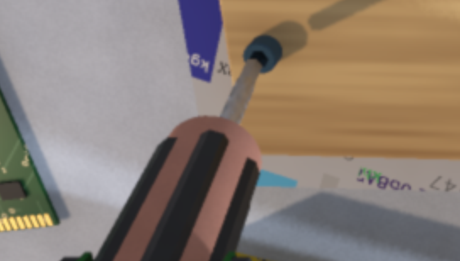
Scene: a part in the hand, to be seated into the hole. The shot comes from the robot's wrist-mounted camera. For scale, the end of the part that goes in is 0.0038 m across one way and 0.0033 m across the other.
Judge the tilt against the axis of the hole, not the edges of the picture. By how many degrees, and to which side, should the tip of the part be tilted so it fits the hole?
8° to the right
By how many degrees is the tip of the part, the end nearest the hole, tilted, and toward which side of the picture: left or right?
8° to the left
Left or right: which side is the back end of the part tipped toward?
Right
